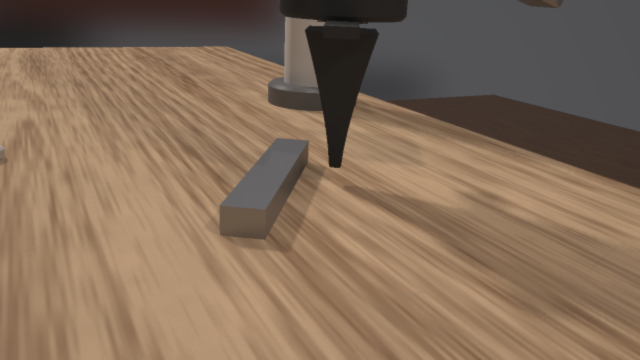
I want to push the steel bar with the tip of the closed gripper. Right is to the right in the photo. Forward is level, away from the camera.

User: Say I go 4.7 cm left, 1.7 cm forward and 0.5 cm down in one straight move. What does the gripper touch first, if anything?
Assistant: The steel bar
